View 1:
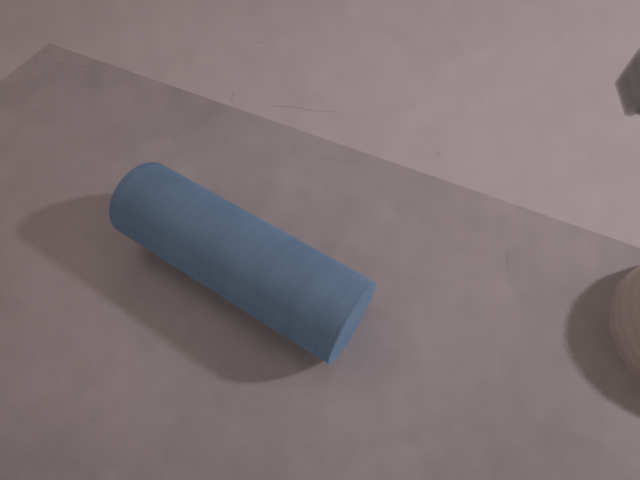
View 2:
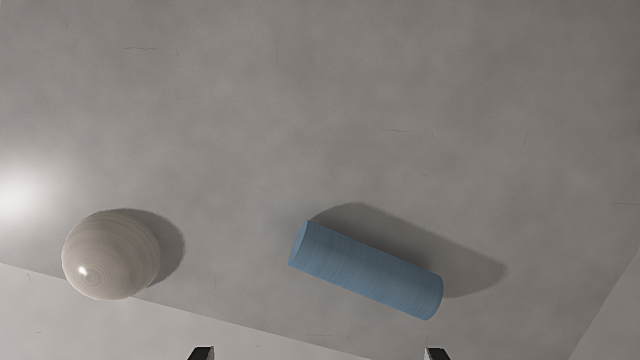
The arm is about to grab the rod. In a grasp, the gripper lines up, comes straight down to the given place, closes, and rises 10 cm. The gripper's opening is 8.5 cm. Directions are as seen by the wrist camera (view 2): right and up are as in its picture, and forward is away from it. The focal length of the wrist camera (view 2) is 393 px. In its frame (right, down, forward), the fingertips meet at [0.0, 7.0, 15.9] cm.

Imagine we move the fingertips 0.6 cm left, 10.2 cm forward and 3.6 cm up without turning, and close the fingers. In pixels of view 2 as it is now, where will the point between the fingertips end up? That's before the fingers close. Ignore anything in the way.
[310, 230]

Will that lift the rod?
No.

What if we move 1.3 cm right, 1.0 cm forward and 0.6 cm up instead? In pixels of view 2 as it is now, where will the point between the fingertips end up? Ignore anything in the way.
[349, 329]

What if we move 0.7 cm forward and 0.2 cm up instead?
[319, 340]

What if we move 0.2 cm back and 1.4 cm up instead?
[319, 319]

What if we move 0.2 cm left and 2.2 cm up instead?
[315, 298]

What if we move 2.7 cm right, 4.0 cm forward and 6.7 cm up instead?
[372, 185]
